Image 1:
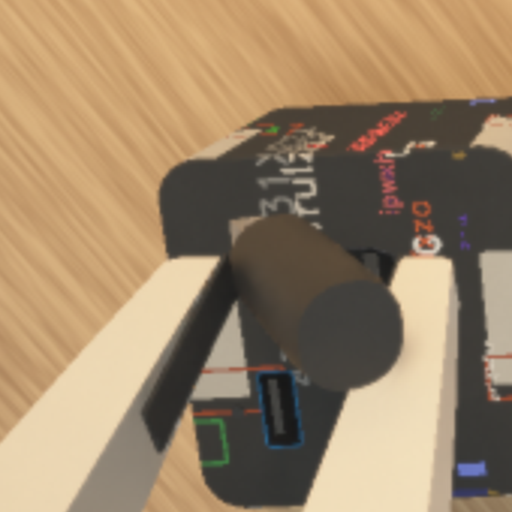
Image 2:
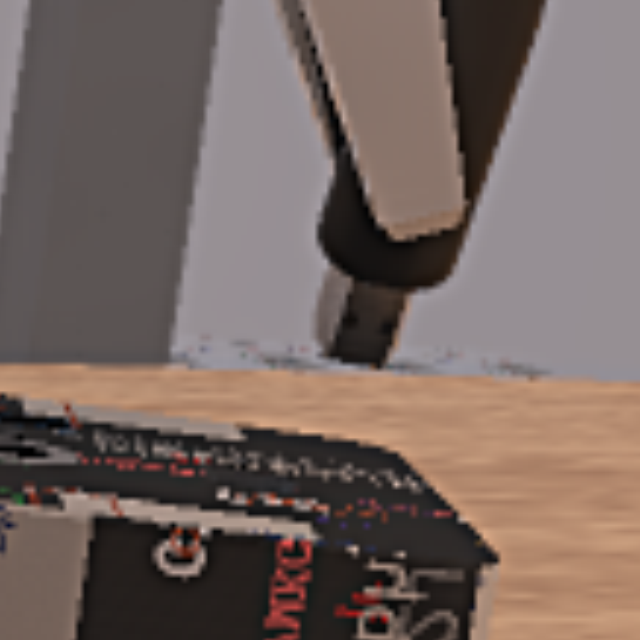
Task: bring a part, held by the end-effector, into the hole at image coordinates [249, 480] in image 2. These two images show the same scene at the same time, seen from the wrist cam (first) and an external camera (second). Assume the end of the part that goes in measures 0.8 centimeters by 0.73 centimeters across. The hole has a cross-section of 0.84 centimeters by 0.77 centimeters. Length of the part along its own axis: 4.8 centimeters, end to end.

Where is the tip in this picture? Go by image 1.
(258, 242)
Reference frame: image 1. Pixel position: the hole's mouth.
(370, 274)
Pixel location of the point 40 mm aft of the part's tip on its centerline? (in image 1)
(332, 316)
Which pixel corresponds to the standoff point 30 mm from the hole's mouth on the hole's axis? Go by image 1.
(305, 352)
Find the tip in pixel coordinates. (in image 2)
(354, 342)
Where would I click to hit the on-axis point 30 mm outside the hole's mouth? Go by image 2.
(296, 167)
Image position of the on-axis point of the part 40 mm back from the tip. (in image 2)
(461, 17)
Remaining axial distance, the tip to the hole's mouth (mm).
13 mm
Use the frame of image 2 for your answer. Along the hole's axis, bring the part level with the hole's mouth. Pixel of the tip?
(334, 470)
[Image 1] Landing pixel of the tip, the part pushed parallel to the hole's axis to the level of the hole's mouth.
(289, 216)
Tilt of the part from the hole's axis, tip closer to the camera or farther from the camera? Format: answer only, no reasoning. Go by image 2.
farther
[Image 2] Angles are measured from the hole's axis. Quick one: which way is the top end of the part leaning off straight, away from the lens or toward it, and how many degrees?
Toward the lens, 32°
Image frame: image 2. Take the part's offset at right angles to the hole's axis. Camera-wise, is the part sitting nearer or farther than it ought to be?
farther
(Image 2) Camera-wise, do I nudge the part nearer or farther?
nearer
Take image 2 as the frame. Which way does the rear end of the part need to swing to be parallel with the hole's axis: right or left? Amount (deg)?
left, 7 deg
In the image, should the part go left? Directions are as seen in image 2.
Yes
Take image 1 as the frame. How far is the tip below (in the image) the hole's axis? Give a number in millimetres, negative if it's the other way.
-10
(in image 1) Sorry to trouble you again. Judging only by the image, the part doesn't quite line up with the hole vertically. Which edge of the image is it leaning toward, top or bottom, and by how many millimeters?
Top, 10 mm
